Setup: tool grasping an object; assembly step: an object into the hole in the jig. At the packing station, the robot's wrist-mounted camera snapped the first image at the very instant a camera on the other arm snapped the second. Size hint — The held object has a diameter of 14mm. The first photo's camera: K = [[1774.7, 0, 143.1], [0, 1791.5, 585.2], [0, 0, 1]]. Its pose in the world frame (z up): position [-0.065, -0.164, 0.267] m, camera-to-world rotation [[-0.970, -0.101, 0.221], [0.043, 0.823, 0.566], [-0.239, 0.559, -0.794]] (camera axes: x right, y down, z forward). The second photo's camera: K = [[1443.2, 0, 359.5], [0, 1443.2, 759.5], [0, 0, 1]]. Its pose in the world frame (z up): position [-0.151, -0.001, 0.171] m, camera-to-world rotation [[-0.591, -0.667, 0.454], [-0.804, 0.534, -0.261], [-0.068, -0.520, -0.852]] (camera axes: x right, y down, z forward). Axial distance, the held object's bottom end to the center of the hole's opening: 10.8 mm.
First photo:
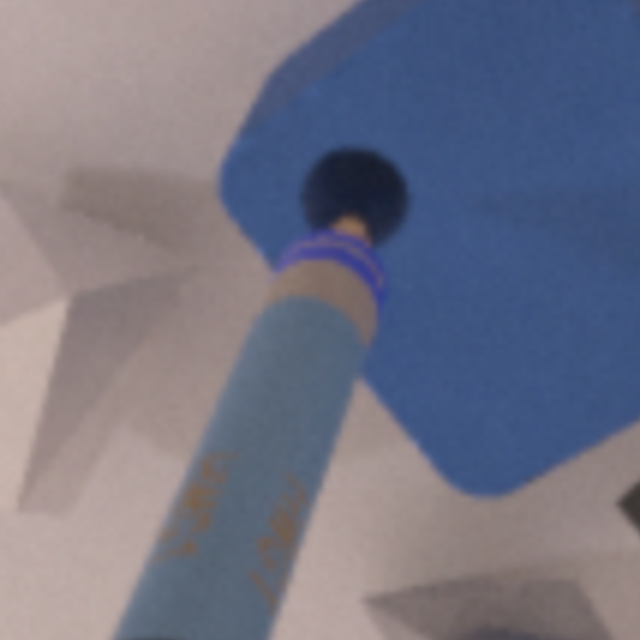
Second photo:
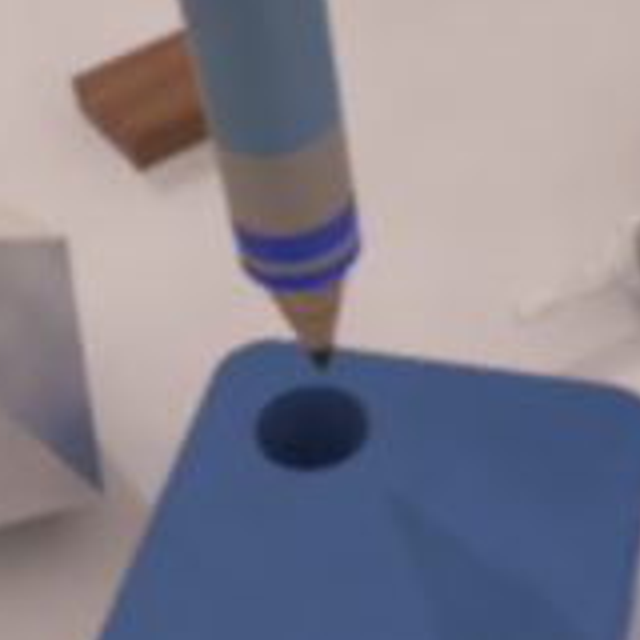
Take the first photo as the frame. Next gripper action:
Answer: Tilt the object's tail end 2.9 degrees towards the camera, pivoting on its leading end. Move the object 1.1 mm left and 2.2 mm away from the camera. Then slide it straight in.
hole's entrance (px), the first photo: [354, 200]
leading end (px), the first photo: [355, 220]
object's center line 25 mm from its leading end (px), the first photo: [320, 310]
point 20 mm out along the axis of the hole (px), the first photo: [332, 260]
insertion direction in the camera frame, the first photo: [0.24, -0.56, 0.79]
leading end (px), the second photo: [322, 365]
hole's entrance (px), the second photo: [311, 427]
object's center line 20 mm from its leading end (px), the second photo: [297, 231]
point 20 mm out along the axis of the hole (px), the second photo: [295, 305]
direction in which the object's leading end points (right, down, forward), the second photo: [0.12, 0.51, 0.85]
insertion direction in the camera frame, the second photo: [0.07, 0.52, 0.85]
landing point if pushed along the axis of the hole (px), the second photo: [330, 428]
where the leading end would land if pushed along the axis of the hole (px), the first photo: [367, 189]
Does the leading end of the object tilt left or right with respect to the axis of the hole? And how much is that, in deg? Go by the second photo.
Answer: 3.0 degrees right
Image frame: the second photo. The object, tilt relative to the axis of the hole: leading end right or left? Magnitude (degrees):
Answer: 3.0 degrees right
